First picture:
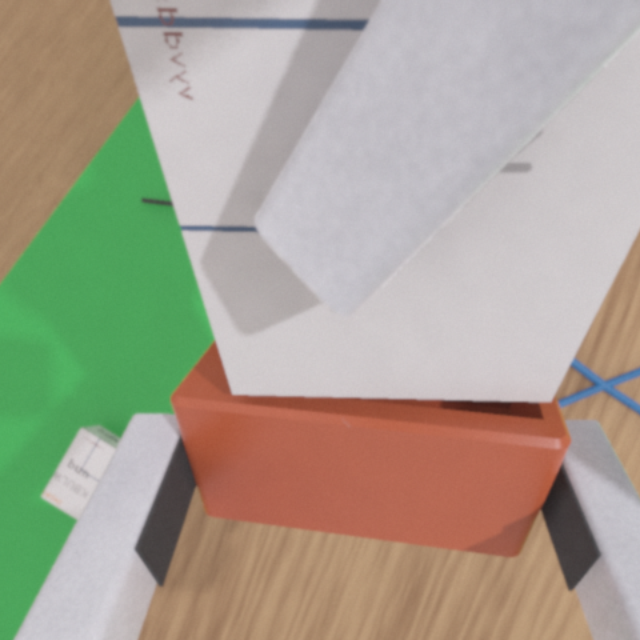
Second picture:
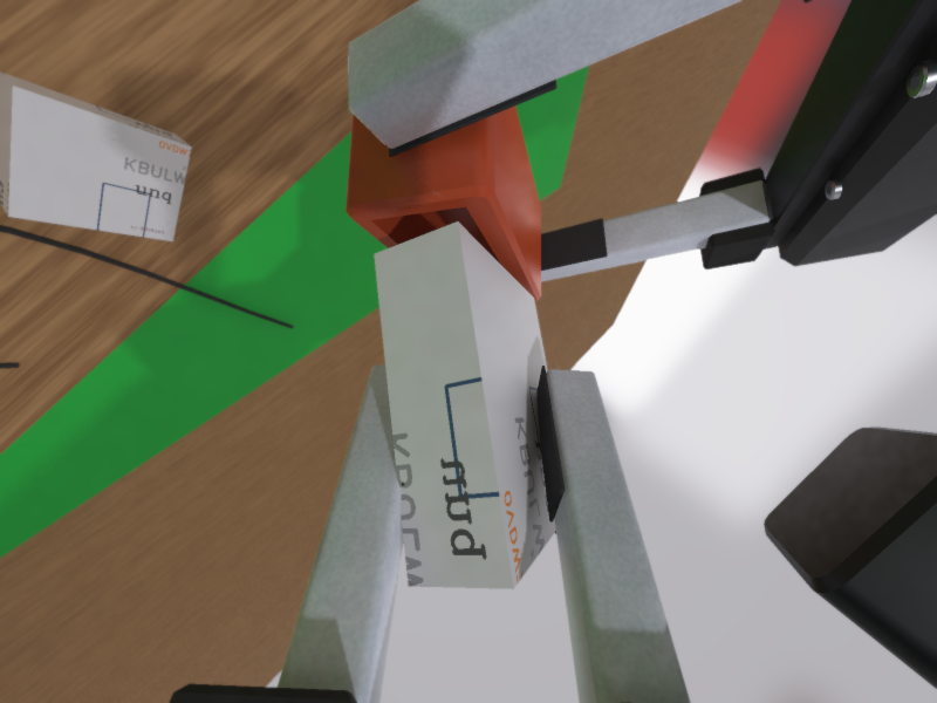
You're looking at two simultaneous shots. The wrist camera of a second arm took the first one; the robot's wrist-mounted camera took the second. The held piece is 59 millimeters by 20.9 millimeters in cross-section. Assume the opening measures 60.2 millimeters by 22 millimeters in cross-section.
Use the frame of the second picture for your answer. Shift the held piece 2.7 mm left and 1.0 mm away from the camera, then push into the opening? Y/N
No. Tilt the held piece's rear end 10 deg left and 4 deg away from the camera, pivoting on its leading end. Turn it 7 deg clockwise, as seen from its rear end. Then make that move, and push it straight in.
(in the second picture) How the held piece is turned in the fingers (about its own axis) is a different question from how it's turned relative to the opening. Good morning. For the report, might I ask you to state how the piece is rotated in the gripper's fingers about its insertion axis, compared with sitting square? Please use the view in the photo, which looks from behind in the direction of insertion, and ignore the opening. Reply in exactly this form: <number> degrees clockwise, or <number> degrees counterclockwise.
24 degrees counterclockwise
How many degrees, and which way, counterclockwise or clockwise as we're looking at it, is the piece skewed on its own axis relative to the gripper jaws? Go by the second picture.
24 degrees counterclockwise
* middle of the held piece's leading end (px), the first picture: (389, 359)
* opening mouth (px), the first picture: (388, 371)
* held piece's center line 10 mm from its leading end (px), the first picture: (393, 319)
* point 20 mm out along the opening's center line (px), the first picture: (396, 280)
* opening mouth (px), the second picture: (461, 265)
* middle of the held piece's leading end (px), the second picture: (470, 280)
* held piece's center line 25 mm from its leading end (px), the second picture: (484, 367)
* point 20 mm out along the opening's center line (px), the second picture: (459, 334)
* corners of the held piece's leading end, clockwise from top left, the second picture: (373, 253), (457, 221), (534, 298), (477, 313)
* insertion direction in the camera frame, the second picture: [0.03, -0.99, 0.13]
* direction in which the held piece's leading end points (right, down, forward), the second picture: [-0.14, -0.97, 0.19]
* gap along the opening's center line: 4.6 mm
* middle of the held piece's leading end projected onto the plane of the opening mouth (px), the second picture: (471, 264)
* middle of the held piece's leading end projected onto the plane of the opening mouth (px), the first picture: (388, 378)
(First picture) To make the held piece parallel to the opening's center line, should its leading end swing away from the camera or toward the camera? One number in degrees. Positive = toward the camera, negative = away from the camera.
11
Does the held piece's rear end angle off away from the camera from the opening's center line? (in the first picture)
no
